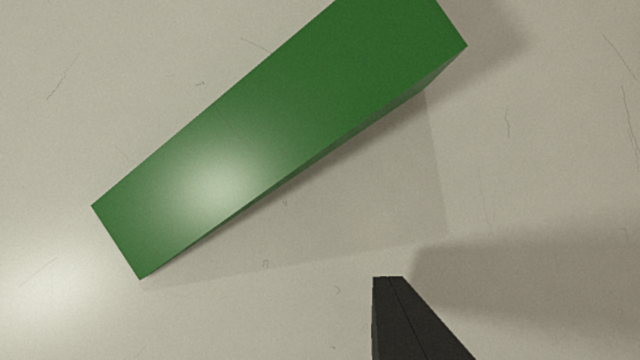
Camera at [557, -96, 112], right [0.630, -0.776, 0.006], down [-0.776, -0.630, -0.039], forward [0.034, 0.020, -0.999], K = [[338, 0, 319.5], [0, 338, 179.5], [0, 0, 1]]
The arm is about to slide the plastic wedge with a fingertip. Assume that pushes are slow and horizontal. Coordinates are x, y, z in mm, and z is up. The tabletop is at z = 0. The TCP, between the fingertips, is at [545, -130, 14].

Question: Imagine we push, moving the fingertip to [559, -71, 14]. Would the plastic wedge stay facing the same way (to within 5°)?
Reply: No.

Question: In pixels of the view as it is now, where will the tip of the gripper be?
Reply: [258, 134]
